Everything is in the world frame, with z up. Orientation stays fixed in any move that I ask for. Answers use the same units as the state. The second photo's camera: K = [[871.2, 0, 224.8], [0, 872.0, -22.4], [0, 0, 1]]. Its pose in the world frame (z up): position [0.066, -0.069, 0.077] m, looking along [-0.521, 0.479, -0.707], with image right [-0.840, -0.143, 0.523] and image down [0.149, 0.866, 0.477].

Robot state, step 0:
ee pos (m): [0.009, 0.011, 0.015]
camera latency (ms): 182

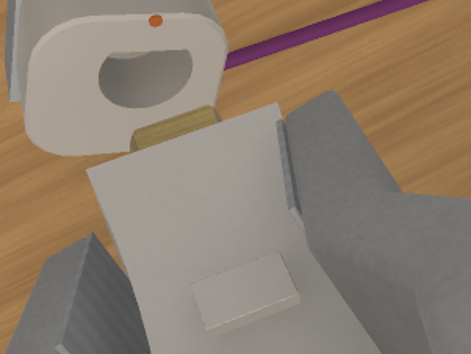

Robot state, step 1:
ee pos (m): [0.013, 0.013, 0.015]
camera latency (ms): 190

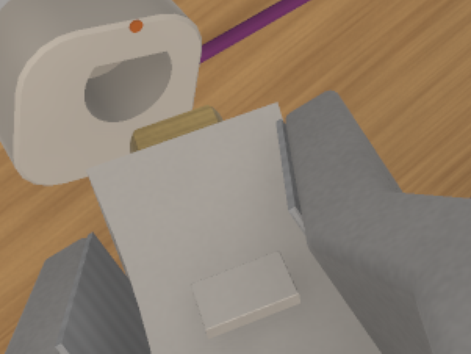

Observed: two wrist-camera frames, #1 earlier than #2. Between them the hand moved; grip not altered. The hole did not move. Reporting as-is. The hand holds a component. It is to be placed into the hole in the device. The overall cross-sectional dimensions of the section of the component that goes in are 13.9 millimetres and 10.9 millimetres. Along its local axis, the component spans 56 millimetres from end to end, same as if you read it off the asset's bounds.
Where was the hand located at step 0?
[0.009, 0.011, 0.015]

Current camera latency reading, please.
190 ms
